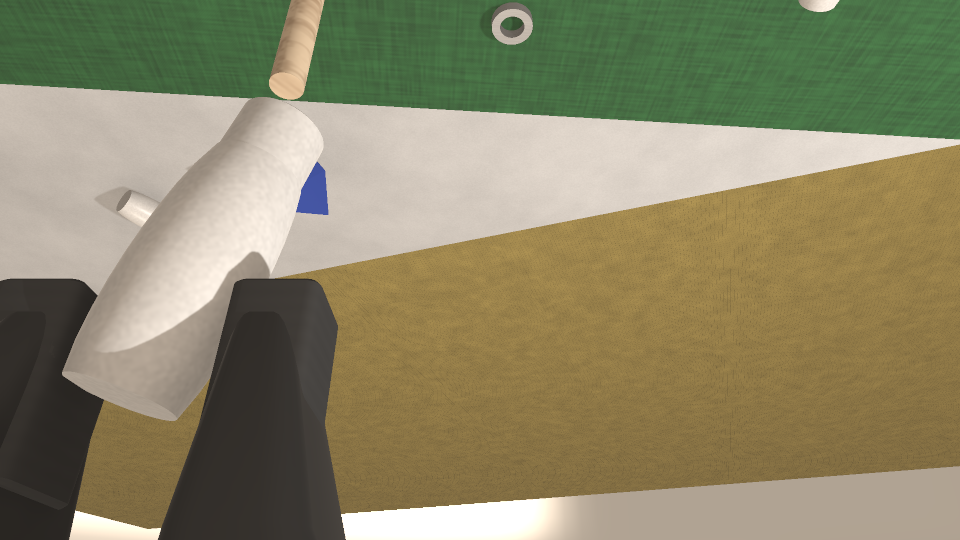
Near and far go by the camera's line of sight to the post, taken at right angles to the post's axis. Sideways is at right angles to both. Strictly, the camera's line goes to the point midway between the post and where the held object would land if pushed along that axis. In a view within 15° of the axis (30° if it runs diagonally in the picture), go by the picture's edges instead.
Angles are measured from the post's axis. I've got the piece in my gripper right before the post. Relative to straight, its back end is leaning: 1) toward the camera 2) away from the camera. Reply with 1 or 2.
2
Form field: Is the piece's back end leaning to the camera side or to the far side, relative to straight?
The back end leans 8° to the far side.
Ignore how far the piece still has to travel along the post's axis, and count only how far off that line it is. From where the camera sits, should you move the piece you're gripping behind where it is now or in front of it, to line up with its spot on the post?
Behind
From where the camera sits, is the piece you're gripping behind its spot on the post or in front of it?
In front
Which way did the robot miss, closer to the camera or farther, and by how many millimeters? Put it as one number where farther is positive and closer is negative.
-3.4 mm
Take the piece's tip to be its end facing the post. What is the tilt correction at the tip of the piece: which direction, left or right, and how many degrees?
Left, 14°
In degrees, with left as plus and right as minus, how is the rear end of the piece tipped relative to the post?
+14°
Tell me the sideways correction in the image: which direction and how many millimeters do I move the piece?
Left, 1.1 mm
